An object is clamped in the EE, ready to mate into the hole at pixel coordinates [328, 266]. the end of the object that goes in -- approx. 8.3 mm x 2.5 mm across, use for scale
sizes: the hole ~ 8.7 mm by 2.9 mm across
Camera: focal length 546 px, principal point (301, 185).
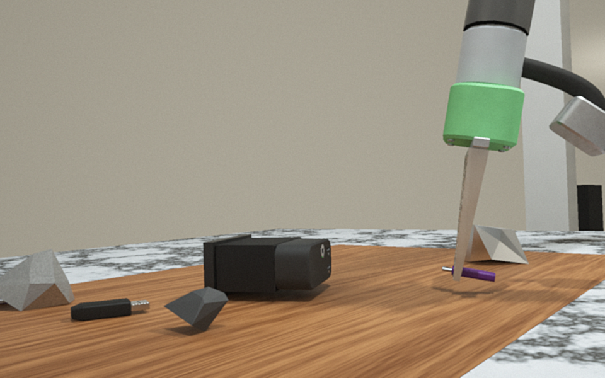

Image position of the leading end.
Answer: (442, 268)
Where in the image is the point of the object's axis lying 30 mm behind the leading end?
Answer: (484, 275)
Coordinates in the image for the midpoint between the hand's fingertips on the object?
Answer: (456, 278)
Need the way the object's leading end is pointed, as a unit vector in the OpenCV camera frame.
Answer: [-0.95, -0.13, 0.30]
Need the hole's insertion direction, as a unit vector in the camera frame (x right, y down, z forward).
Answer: [-0.96, 0.03, 0.27]
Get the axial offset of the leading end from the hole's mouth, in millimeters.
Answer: 87.3 mm
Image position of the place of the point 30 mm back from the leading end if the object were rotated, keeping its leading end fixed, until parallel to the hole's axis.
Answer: (485, 268)
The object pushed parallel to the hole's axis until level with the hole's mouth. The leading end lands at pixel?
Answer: (326, 267)
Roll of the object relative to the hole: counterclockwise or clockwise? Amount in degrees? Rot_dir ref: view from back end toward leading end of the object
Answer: Hard to tell from this view: somewhere between 22° clockwise and 19° counterclockwise. I'd look again from closer, or from another side.
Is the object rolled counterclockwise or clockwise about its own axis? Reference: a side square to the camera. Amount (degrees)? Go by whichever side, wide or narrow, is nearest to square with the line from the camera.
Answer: Unclear from this view: somewhere between 13° clockwise and 29° counterclockwise. I'd look again from closer, or from another side.
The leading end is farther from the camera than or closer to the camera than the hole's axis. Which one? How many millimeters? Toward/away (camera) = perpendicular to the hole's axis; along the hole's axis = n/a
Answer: Unclear from this view: somewhere between 9.0 mm closer and 6.0 mm farther. I'd look again from closer, or from another side.
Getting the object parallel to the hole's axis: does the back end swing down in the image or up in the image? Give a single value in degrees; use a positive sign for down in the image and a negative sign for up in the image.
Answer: -10
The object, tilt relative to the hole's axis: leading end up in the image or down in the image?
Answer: Up
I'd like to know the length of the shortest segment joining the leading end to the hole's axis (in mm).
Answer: 6.5 mm
